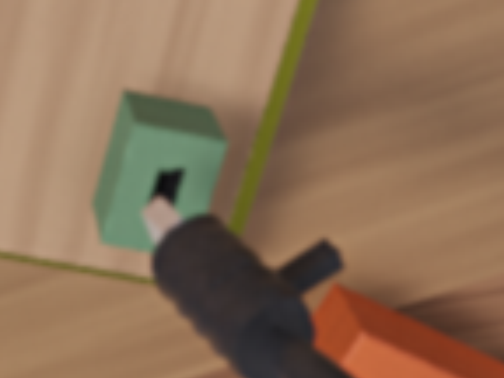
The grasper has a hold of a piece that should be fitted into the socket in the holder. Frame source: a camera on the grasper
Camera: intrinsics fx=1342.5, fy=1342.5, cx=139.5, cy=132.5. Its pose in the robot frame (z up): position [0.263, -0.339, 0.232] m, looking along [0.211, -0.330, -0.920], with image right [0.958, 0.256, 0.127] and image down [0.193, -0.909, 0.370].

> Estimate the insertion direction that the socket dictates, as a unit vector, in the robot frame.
[0.00, 0.00, -1.00]
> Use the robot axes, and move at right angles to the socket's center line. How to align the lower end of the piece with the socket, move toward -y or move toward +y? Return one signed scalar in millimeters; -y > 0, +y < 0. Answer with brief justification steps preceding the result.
Move to the right ≈ 2.5 mm, along [0.85, 0.53, 0.00]
Move away from the viewer ≈ 3.6 mm, along [0.53, -0.85, 0.00]
y: 2.5 × 0.53 + 3.6 × -0.85 = -1.7 mm
So: 1.7
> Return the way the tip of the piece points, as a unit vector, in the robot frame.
[-0.36, 0.01, -0.93]
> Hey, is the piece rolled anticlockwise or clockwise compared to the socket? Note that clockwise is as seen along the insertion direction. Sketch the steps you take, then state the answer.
Across its tip, its midline runs from [147, 227] to [164, 216]
Matched to the socket, that would run from [147, 222] to [164, 222]
So it's rolled about 37° anticlockwise
So: anticlockwise
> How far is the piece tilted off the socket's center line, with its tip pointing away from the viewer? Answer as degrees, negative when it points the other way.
-12
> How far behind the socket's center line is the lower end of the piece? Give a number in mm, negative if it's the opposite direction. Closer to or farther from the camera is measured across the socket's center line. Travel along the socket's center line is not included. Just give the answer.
-3.6
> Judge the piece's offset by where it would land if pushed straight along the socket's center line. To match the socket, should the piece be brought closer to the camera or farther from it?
Farther
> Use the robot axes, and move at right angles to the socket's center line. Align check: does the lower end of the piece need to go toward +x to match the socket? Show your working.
Move to the right ≈ 2.5 mm, along [0.85, 0.53, 0.00]
Move away from the viewer ≈ 3.6 mm, along [0.53, -0.85, 0.00]
x: 2.5 × 0.85 + 3.6 × 0.53 = 4.0 mm
So: yes
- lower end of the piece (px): [156, 222]
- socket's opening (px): [164, 194]
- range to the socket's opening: 20.7 cm
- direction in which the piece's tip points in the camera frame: [-0.46, -0.42, 0.78]
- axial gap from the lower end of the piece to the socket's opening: 15.1 mm
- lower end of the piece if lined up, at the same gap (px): [179, 237]
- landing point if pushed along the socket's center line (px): [142, 179]
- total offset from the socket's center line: 4.3 mm
